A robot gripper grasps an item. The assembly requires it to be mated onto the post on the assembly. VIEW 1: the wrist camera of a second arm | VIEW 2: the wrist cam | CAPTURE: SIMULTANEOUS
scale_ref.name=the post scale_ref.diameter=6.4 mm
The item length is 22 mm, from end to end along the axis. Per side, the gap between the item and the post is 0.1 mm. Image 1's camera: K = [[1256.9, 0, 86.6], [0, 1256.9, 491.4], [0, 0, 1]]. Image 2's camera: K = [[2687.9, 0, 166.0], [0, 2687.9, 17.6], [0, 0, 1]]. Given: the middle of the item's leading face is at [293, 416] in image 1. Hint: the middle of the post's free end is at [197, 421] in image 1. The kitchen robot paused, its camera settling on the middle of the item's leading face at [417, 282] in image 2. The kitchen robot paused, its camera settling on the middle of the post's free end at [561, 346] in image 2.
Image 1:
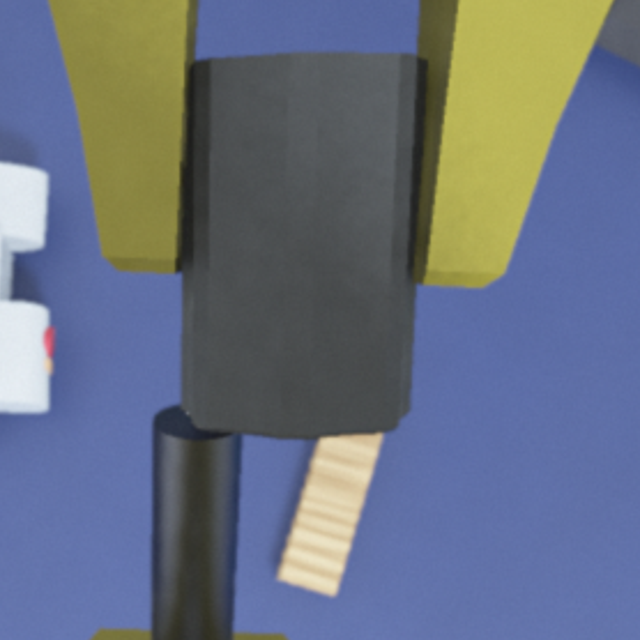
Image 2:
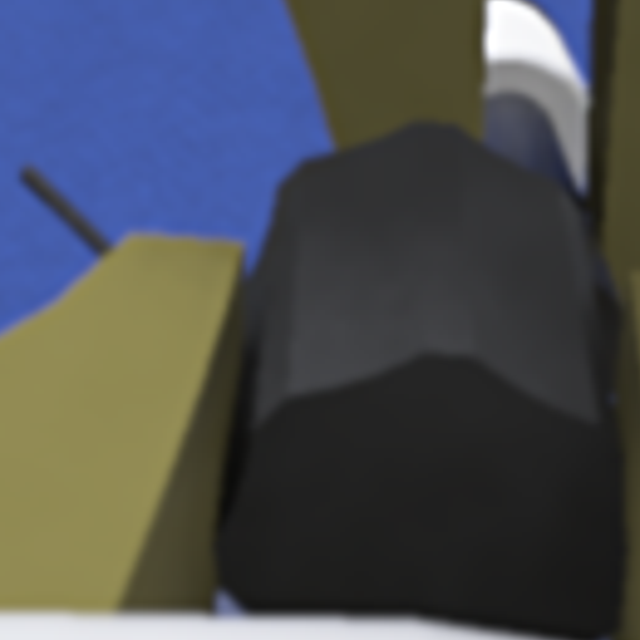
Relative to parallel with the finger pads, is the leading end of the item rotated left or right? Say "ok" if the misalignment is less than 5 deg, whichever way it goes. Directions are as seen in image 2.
ok

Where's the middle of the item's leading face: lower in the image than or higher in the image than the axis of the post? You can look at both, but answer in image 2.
higher

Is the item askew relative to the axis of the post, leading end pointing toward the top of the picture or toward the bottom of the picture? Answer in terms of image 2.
up

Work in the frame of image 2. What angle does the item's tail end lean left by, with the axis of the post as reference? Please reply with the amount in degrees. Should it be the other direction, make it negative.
-1

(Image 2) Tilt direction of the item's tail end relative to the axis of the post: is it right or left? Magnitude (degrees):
1 deg right
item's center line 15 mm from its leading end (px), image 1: [300, 185]
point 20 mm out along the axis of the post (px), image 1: [206, 129]
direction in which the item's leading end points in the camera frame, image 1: [0.01, 0.97, 0.25]
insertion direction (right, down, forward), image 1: [0.02, 0.88, 0.47]
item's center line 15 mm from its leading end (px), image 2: [424, 446]
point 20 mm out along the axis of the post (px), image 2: [591, 466]
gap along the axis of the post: 1.8 mm
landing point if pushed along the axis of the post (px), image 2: [417, 274]
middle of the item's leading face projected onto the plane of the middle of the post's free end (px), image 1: [292, 441]

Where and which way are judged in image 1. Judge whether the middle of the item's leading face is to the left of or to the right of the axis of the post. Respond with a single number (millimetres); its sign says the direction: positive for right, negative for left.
6.5

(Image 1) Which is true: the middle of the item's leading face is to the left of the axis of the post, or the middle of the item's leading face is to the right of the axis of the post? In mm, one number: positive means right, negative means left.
6.5

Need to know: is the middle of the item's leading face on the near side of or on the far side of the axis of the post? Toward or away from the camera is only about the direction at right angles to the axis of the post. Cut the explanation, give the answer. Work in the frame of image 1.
near side

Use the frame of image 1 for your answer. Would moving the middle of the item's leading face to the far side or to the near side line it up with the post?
far side
